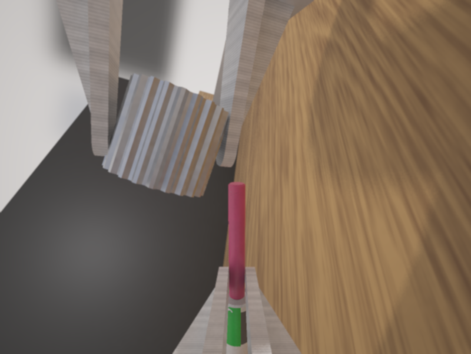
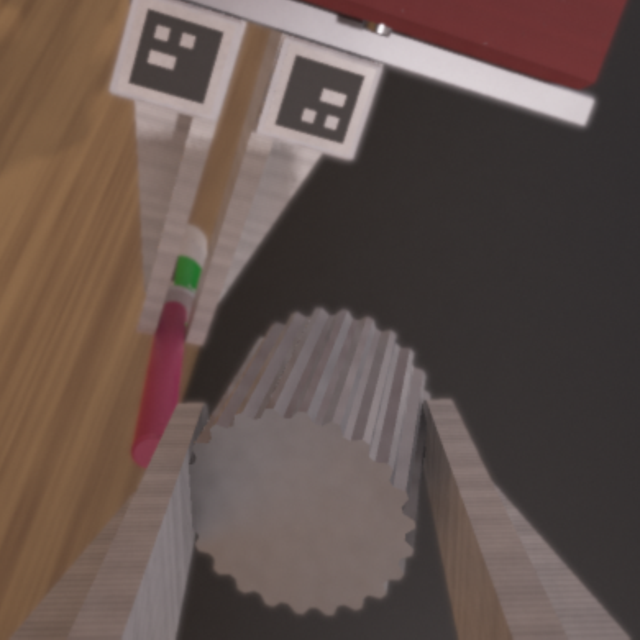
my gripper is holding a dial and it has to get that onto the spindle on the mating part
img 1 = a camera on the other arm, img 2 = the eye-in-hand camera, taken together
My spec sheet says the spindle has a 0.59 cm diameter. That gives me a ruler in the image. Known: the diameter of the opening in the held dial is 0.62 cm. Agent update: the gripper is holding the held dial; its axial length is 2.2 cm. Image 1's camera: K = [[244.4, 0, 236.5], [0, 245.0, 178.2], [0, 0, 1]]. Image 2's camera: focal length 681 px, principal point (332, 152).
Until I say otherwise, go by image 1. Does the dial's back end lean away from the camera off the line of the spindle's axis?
Yes
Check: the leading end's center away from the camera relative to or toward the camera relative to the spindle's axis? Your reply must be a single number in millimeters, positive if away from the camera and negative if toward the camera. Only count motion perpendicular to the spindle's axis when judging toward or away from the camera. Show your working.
Image 1: leading end at (156, 179), spindle at (236, 183)
Image 2: leading end at (335, 394), spindle at (151, 453)
Let g be the gap along the axis, d the offset away from image 1's camera, and s the offset to the right in image 1
s ≈ -23.8 mm
In image 1 it looks 1.0 mm out along the axis: 0.98 g + 0.2 d + 0.03 s = 1.0
In image 2 it looks -8.9 mm out along the axis: 0.61 g + 0.79 d + 0.02 s = -8.9
Solving: g = 4.7 mm, d = -14.3 mm
=> -14.3
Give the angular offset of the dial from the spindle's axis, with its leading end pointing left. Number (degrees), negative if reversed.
20
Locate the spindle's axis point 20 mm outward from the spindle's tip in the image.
(236, 123)
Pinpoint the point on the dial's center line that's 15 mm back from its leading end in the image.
(174, 125)
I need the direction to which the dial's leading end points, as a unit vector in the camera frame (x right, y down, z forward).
[-0.34, 0.94, 0.06]
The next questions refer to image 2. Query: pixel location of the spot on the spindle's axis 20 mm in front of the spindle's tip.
(133, 570)
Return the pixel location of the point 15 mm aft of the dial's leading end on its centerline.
(309, 468)
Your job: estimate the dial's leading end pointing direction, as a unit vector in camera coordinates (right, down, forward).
[0.21, -0.25, 0.95]
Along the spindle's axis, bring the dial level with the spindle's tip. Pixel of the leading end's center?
(330, 374)
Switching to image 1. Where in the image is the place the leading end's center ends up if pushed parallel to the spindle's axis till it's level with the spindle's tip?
(157, 196)
